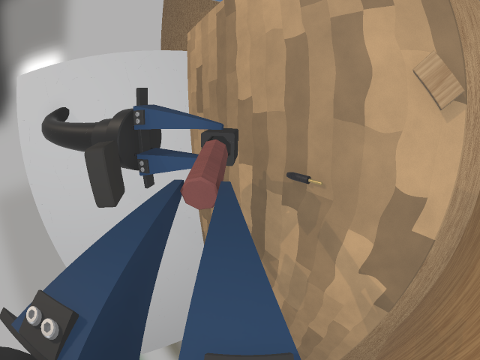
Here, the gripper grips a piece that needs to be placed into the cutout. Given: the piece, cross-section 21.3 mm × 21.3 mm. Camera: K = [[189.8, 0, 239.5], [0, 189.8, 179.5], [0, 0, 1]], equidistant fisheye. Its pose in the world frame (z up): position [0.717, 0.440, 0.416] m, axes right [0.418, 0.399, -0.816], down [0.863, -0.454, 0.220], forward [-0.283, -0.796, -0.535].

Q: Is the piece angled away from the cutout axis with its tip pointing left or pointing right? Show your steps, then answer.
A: Tip at [214, 151]
50 mm back along its center line: [203, 182]
If it were straight, that would be at [196, 171]
The difference has a component of 6.3 px right
At about 1.56 px/mm, that's 6.3 / 1.56 = 4.0 mm
Its tail end leans asin(4.0 / 50) = 5° that way, so its tip points left
Answer: left

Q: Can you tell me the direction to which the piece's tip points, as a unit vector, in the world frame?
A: [-0.68, -0.44, -0.59]

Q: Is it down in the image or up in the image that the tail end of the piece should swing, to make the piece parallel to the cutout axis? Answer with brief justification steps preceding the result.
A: Tip at [214, 151]
50 mm back along its center line: [203, 182]
If it were straight, that would be at [196, 171]
The difference has a component of 11.2 px down in the image
At about 1.53 px/mm, that's 11.2 / 1.53 = 7.3 mm
Its tail end leans asin(7.3 / 50) = 8° that way, so its tip points up in the image
Answer: up

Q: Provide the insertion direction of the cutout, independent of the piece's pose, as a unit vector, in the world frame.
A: [-0.54, -0.52, -0.66]

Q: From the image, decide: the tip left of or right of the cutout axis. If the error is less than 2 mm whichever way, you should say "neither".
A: neither
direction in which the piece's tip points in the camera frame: [0.02, -0.51, 0.86]

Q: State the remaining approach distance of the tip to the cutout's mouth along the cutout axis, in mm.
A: Can't tell exactly from this far: roughly 5 to 23 mm. A closer look would help.
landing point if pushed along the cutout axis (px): [217, 148]
